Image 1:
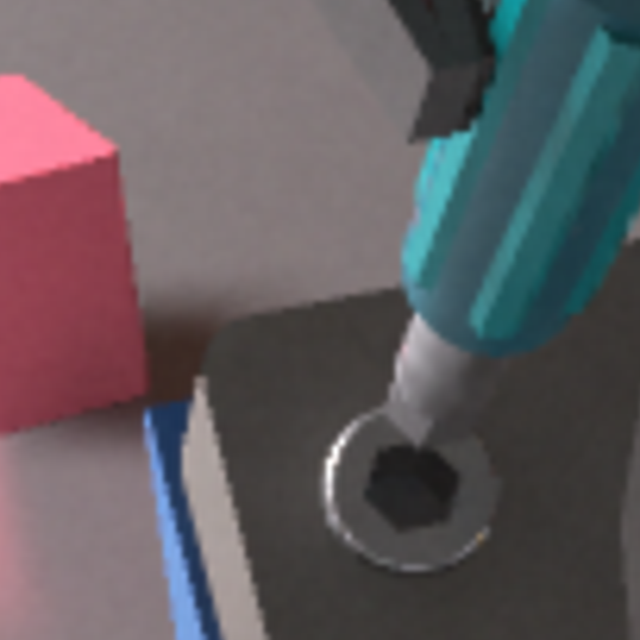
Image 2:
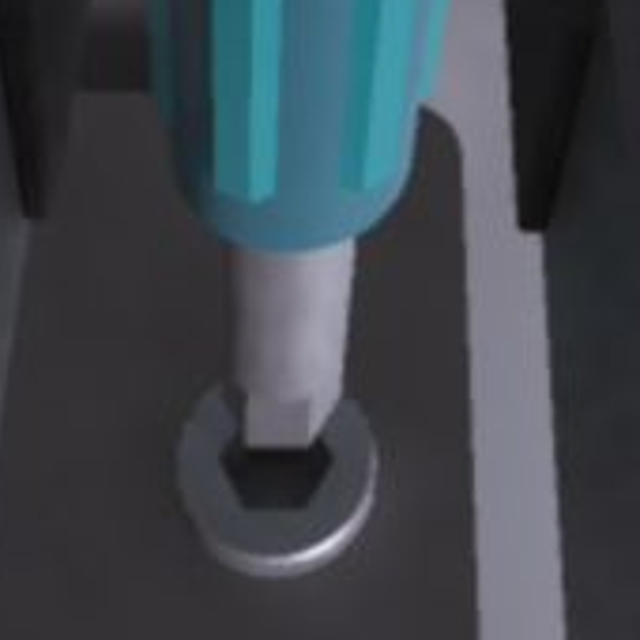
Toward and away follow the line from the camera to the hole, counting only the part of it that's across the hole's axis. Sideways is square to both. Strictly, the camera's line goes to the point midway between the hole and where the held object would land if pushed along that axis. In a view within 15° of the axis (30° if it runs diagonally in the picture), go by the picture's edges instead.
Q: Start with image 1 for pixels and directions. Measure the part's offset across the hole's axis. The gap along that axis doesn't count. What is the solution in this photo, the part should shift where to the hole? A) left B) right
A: B
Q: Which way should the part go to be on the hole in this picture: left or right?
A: right
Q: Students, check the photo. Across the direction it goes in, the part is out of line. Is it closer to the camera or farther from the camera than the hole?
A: Farther
